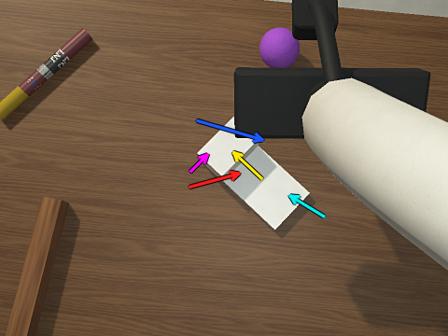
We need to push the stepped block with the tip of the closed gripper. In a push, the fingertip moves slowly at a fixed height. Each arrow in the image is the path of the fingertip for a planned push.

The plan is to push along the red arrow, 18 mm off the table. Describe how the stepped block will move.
It slides, and turns counterclockwise by about 20° (seen from above).
